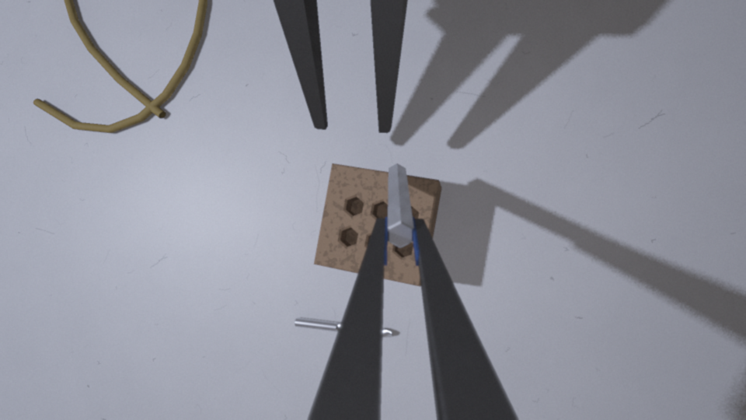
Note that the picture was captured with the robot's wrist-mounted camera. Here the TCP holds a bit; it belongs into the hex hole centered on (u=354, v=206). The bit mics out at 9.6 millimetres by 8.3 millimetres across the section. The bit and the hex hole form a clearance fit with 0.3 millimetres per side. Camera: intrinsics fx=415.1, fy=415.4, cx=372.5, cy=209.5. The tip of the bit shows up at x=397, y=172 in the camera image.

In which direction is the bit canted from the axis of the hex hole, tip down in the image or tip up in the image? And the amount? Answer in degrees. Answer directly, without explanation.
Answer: 24° up
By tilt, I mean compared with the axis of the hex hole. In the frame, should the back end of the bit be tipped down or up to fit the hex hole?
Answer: up
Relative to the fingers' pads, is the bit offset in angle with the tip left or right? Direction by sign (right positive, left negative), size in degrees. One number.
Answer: 0
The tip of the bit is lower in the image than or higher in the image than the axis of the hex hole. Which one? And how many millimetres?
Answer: 16 mm higher
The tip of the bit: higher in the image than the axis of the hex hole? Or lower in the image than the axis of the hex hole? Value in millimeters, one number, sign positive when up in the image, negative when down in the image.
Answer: 16
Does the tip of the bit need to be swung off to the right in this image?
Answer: Yes.
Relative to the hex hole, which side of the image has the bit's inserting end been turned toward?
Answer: Left
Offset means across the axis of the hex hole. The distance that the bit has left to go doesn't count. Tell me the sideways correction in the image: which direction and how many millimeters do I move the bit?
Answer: Left, 23 mm
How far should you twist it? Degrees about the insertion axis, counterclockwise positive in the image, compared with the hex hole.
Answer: -8
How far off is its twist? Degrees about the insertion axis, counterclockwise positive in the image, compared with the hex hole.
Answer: +8
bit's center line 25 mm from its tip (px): x=397, y=188
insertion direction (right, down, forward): [0.20, 0.06, 0.98]
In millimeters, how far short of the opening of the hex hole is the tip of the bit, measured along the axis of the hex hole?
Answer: Hard to tell from nearly end-on: probably 0 to 17 mm. A look from the side would help.
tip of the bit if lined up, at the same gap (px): x=351, y=205
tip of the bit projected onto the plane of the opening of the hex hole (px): x=398, y=174
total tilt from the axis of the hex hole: 26°
